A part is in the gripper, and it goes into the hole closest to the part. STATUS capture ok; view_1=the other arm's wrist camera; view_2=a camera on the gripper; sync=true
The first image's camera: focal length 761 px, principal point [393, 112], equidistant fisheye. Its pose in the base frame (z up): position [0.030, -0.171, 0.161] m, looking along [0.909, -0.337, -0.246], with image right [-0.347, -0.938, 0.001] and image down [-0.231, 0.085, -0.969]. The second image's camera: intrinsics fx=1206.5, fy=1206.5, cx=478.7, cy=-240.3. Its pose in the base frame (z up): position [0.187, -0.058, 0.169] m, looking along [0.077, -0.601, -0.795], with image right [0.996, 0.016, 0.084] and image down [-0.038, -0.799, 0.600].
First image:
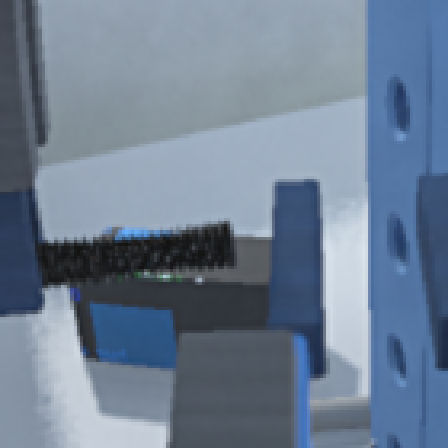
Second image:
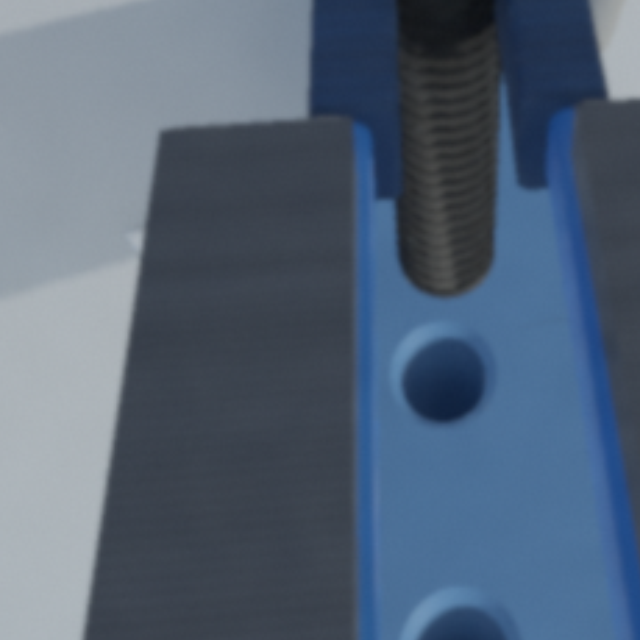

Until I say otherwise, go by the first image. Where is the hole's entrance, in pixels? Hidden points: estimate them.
[397, 243]

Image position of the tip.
[232, 243]

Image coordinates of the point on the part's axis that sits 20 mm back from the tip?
[146, 253]

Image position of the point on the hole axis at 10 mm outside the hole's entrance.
[358, 249]

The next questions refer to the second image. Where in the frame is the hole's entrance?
[443, 373]

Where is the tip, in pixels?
[446, 254]

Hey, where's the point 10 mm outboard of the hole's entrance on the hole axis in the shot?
[443, 337]

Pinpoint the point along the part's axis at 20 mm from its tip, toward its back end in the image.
[445, 152]

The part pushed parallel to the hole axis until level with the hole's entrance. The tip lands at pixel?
[446, 414]

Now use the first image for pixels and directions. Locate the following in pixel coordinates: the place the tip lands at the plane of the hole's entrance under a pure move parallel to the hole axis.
[397, 221]

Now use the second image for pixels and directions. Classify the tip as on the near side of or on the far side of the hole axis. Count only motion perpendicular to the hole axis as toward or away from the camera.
near side

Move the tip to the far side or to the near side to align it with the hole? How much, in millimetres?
5.8 mm to the far side

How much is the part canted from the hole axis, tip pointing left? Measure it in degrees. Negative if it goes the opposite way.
-0.3
